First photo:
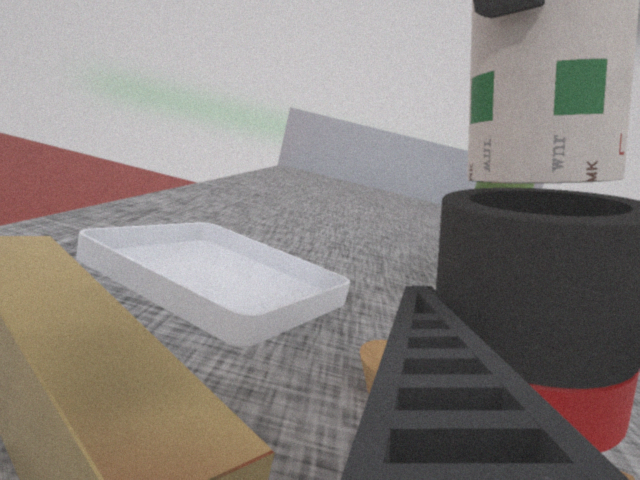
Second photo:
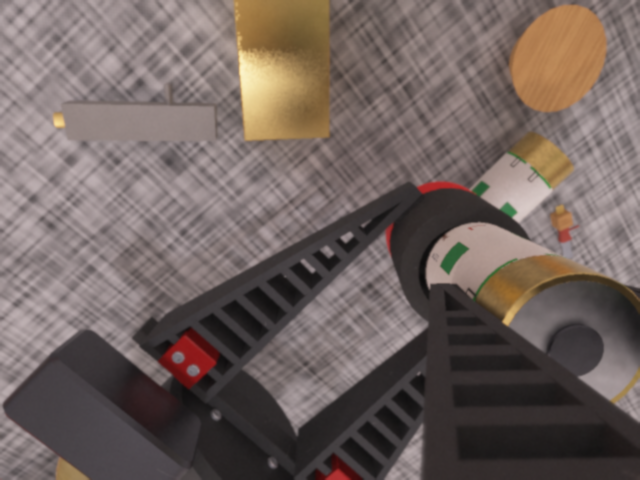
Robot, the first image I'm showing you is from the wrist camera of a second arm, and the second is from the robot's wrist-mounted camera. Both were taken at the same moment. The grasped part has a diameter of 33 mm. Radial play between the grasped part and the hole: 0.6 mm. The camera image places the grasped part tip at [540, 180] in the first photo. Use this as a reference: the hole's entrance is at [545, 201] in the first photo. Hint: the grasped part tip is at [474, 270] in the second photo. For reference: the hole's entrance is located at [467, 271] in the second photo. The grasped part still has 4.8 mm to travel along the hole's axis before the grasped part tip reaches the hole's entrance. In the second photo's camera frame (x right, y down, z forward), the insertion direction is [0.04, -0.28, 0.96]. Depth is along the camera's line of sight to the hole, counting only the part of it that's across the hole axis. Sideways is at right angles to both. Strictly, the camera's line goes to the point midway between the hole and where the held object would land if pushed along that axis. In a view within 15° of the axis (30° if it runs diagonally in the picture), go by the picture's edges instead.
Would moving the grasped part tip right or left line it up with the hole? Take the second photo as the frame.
Left
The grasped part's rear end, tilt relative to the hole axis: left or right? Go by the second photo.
Right
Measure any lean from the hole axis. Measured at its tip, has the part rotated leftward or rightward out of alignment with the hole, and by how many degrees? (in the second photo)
Leftward, 2°
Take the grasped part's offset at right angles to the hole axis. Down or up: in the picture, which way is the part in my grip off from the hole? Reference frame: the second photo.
up
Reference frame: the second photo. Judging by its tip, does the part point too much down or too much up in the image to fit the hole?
down
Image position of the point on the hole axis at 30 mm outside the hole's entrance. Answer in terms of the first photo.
[563, 65]
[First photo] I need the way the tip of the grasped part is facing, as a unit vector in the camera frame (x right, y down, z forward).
[0.03, 0.99, 0.17]
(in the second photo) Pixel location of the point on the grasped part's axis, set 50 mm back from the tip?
[547, 328]
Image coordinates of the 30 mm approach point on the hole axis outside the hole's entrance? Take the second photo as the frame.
[495, 307]
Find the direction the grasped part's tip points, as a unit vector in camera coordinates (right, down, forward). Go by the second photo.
[0.00, -0.20, 0.98]
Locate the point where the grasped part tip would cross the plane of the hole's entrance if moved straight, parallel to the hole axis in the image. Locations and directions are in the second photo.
[470, 265]
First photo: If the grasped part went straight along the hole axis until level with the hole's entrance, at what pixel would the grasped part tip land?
[538, 200]
